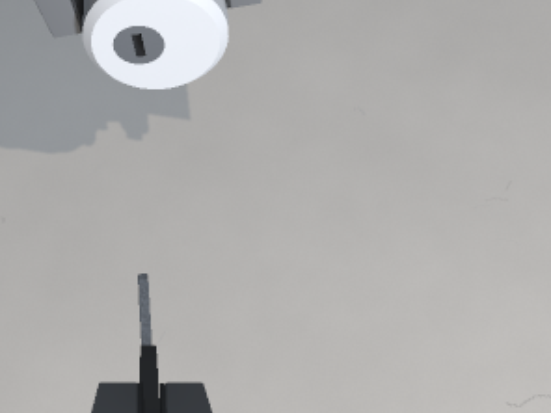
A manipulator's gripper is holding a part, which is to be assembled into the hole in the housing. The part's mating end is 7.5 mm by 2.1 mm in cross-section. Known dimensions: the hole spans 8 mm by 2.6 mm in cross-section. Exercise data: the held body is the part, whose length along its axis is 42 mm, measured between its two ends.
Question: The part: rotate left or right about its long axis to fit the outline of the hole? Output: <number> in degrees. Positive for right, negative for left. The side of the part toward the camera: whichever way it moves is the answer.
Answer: -10
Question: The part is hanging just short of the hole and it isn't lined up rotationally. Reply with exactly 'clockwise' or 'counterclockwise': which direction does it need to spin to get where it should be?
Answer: counterclockwise
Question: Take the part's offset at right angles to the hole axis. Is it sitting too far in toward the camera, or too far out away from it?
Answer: Too far out away from it
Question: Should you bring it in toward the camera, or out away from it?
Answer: In toward the camera
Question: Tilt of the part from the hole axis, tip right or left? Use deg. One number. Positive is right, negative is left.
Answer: -3
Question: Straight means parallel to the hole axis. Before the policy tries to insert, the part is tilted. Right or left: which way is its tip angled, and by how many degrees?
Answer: Left, 3 degrees
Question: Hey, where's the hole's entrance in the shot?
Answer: x=138, y=45
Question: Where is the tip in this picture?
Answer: x=142, y=276
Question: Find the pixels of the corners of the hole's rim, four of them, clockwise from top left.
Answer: x=131, y=34, x=141, y=33, x=146, y=55, x=136, y=56
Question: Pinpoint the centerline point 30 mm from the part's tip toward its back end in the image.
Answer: x=149, y=399
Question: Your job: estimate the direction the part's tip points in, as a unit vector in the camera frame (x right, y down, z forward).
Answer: [-0.06, -0.89, 0.46]
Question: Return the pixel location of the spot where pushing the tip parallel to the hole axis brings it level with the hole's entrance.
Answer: x=143, y=49
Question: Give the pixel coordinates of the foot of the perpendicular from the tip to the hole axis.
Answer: x=137, y=273
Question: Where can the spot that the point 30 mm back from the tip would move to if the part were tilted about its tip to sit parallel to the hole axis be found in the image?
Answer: x=142, y=401
